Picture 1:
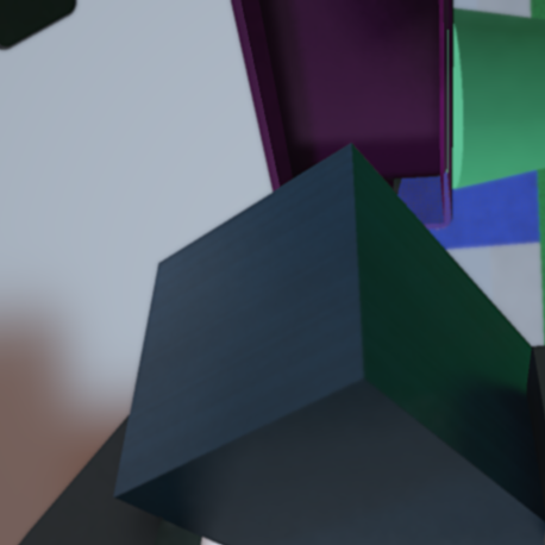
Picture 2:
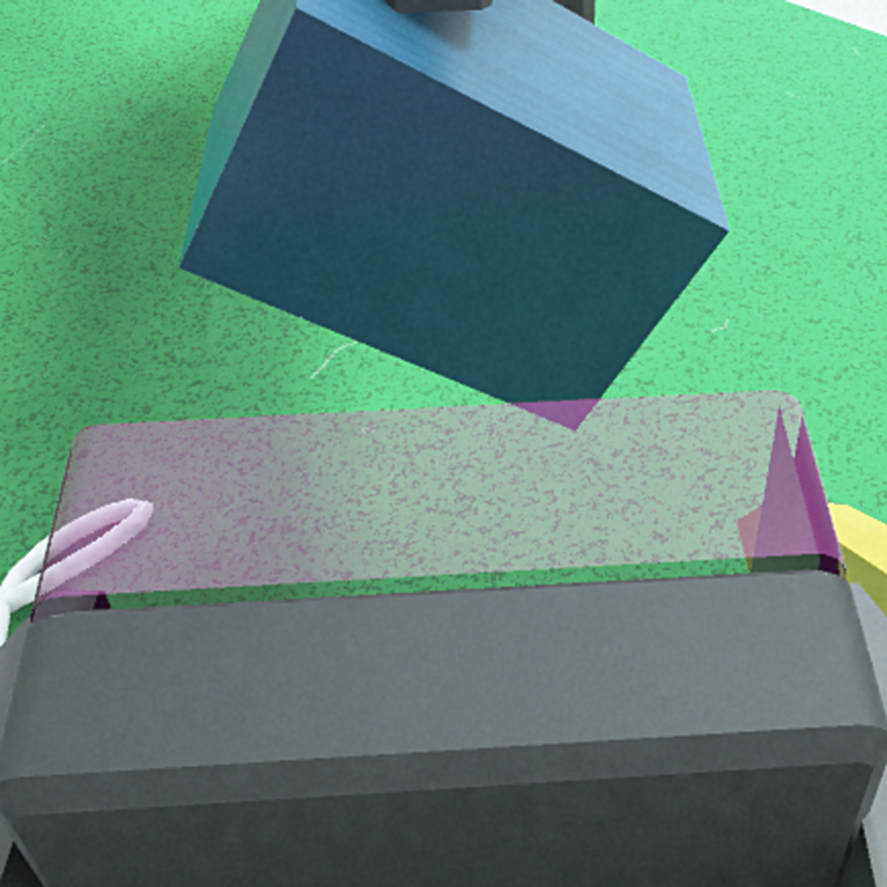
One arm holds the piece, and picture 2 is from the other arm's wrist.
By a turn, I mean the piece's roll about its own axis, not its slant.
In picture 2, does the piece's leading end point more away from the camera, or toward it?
Toward
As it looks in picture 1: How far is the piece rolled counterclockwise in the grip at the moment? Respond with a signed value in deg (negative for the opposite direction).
31
